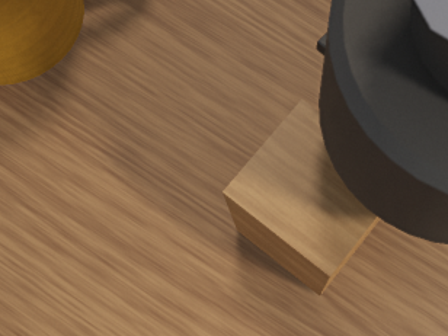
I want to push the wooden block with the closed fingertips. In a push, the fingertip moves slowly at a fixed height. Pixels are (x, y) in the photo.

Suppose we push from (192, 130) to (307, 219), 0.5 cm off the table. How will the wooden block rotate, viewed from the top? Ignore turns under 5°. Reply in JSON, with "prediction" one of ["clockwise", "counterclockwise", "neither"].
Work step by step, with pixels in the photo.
In the photo, it goes mostly right.
The center of mass is at (311, 207). Projected to the push's height, it's at (309, 222).
The push's line passes through the center of mass.
Pushing right, through the center of mass, slides it with almost no turn.
Answer: {"prediction": "neither"}
